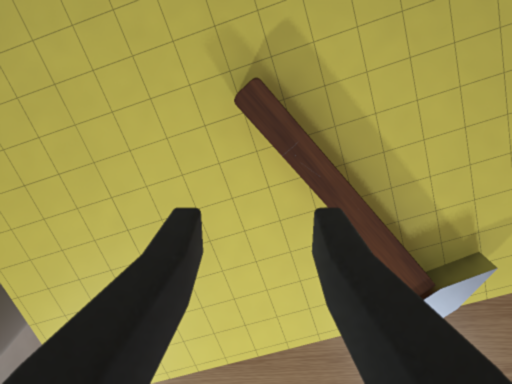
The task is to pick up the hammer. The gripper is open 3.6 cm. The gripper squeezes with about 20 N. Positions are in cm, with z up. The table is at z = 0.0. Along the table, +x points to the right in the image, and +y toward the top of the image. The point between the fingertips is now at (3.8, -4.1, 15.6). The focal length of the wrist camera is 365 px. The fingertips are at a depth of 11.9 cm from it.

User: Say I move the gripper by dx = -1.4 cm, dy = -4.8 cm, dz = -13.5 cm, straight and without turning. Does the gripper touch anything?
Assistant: No.

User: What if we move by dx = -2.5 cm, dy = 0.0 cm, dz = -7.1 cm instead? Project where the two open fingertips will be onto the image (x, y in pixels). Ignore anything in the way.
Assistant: (172, 168) and (242, 168)

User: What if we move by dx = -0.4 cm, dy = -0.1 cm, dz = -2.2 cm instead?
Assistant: (200, 208) and (294, 208)

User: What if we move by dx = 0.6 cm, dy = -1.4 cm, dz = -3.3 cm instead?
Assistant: (229, 226) and (315, 226)

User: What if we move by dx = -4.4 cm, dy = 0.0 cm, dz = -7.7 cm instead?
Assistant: (139, 165) and (208, 165)
